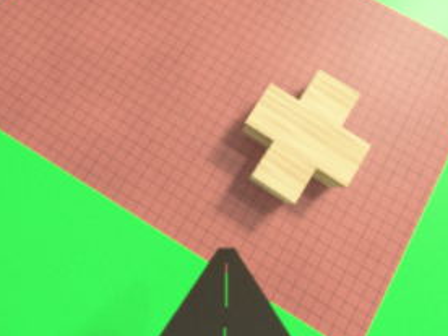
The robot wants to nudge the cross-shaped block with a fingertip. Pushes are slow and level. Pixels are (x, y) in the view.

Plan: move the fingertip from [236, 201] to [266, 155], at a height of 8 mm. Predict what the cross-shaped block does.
It slides, and turns clockwise by about 15° (seen from above).
